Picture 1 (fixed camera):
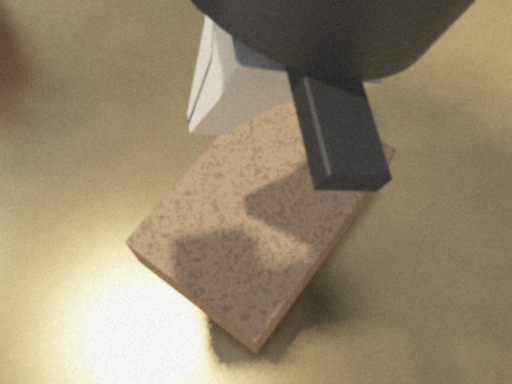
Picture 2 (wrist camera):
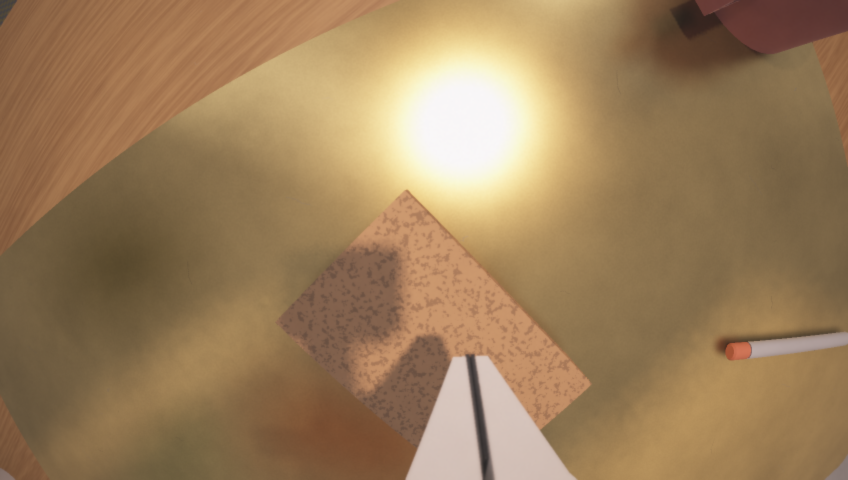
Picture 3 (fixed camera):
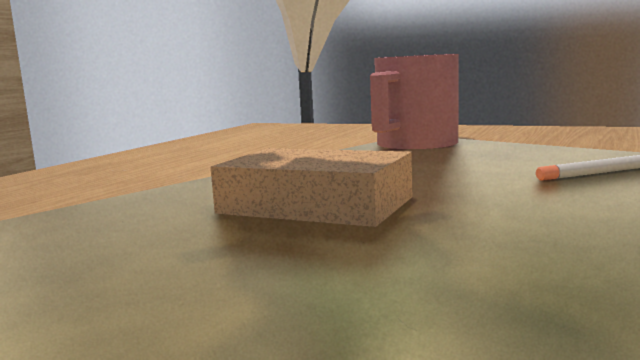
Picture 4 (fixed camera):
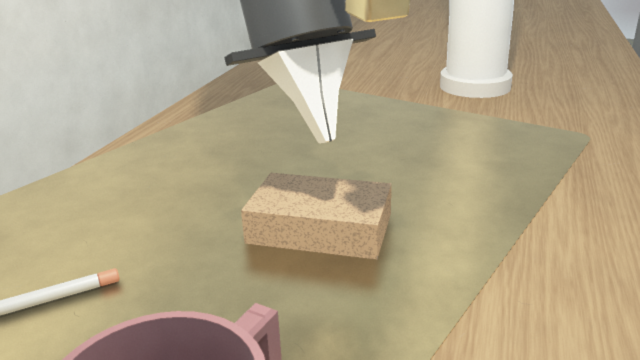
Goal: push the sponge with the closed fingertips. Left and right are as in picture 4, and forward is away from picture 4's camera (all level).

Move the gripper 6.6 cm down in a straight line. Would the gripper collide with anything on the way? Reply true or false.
true
